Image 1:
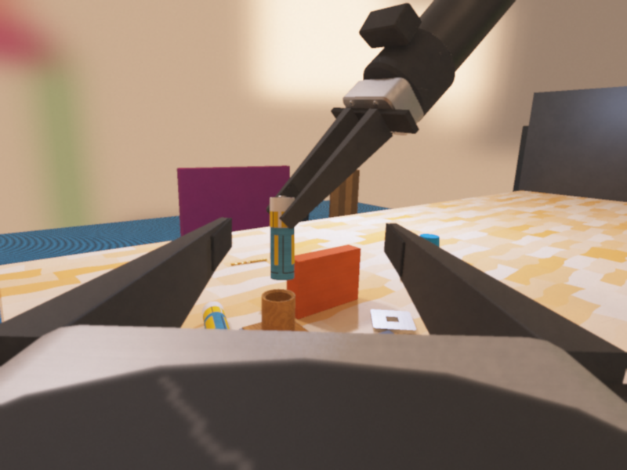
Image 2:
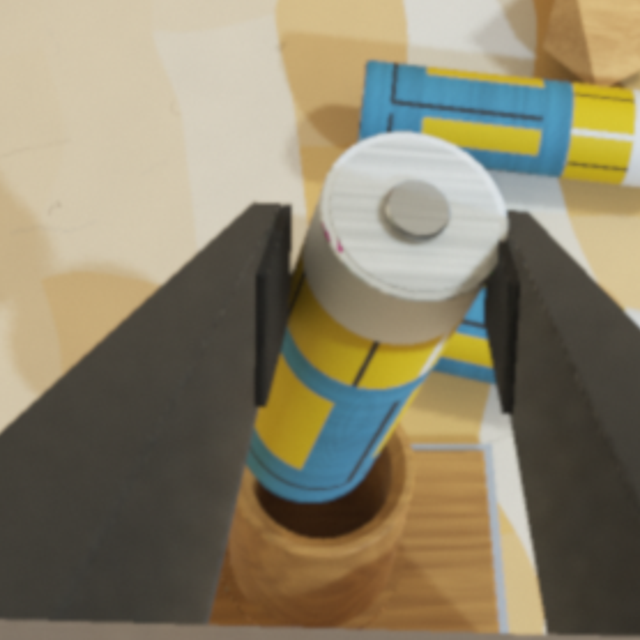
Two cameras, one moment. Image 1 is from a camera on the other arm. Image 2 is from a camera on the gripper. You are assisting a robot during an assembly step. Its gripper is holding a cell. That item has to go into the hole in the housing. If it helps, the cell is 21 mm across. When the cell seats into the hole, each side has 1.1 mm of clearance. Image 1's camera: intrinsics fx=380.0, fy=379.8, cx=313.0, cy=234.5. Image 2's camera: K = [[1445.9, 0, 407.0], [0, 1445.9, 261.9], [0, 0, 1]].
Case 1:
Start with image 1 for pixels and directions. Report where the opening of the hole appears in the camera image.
(278, 295)
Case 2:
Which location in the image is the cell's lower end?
(282, 278)
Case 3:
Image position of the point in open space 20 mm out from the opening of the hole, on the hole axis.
(278, 273)
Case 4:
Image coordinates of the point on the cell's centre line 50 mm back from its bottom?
(282, 220)
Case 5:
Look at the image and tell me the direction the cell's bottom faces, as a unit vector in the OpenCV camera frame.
[-0.01, 0.99, 0.10]
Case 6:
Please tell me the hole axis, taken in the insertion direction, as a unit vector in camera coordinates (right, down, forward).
[-0.03, 0.97, 0.24]
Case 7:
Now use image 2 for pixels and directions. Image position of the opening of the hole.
(322, 466)
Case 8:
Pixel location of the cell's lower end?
(307, 435)
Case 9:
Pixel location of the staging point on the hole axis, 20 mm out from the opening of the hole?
(328, 413)
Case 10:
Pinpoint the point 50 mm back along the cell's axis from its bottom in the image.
(377, 292)
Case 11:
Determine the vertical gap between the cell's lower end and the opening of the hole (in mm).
16.6 mm
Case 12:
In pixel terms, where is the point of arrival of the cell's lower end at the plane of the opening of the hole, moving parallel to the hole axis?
(303, 478)
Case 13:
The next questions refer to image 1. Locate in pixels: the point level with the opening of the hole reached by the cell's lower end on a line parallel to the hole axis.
(282, 295)
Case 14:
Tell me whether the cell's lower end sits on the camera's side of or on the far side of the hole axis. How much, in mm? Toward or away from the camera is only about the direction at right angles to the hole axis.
Camera's side, 1.7 mm
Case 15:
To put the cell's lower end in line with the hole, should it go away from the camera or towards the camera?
Away
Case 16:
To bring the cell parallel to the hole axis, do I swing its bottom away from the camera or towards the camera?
Away
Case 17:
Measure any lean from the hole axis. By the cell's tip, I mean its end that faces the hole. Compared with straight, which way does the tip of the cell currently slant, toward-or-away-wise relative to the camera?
Toward the camera
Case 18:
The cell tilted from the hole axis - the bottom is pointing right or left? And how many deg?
0 degrees
